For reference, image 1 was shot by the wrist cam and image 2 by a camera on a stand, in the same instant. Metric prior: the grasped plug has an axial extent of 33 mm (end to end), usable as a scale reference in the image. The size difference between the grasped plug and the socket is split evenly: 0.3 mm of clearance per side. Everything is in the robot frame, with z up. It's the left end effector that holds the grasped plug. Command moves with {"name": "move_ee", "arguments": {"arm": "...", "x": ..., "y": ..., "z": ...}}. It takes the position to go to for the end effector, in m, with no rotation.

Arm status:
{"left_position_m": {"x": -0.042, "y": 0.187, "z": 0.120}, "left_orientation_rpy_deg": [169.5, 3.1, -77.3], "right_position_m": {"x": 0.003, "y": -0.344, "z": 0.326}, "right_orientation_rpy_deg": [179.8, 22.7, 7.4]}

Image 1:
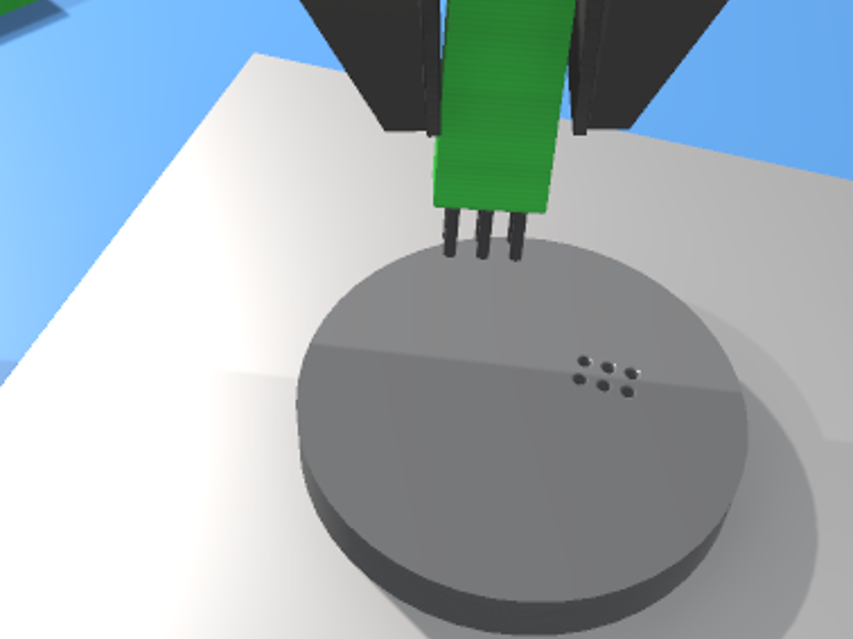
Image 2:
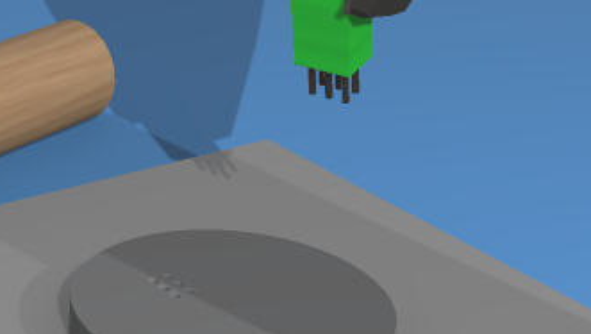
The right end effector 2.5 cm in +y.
{"name": "move_ee", "arguments": {"arm": "right", "x": 0.003, "y": -0.319, "z": 0.326}}
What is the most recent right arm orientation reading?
[179.8, 22.7, 7.4]
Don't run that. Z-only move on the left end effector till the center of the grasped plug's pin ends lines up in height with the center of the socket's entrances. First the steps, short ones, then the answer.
Now at {"x": -0.042, "y": 0.187, "z": 0.120}
Move by {"x": 0.000, "y": 0.000, "z": -0.042}
x: -0.042 + 0.000 = -0.042
y: 0.187 + 0.000 = 0.187
z: 0.120 - 0.042 = 0.078
Final answer: {"name": "move_ee", "arguments": {"arm": "left", "x": -0.042, "y": 0.187, "z": 0.078}}
